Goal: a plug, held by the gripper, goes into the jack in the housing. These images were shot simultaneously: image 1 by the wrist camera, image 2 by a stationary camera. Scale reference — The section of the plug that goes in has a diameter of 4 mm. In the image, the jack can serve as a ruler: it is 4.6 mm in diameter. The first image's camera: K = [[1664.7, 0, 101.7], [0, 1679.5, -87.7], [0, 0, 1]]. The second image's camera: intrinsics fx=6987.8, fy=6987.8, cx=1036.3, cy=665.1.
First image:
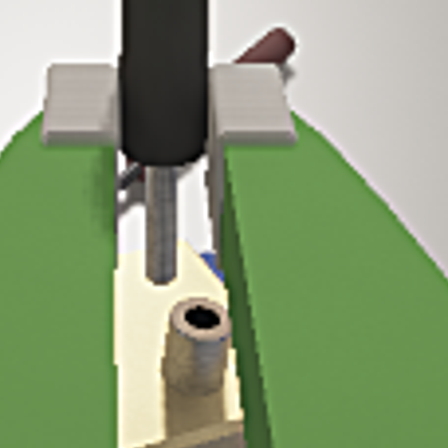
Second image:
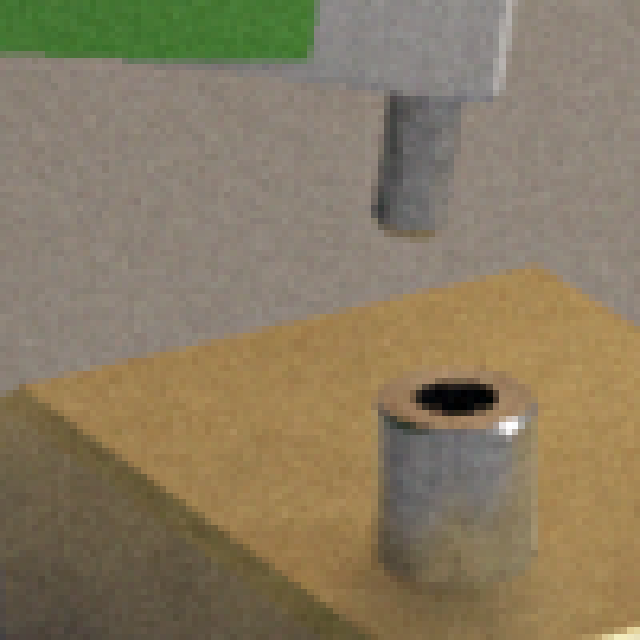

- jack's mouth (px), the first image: (202, 318)
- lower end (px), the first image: (161, 280)
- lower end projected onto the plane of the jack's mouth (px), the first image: (154, 324)
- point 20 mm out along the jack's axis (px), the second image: (457, 41)
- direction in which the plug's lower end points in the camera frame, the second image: [-0.16, 0.94, 0.31]
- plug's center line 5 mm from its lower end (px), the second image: (419, 140)
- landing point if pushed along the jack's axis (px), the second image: (407, 351)
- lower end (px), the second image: (407, 231)
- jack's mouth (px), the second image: (456, 398)
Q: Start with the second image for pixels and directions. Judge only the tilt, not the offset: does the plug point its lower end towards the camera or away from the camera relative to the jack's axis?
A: towards
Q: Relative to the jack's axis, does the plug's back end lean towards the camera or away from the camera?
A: away
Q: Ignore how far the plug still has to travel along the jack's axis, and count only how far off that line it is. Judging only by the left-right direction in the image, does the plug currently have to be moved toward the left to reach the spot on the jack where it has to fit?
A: No
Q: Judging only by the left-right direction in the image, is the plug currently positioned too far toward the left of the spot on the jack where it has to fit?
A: Yes
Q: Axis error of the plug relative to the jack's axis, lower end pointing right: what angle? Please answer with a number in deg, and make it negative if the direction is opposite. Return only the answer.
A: -7.4
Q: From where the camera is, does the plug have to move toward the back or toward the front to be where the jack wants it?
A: front
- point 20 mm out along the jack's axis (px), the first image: (225, 187)
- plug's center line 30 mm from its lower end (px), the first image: (163, 54)
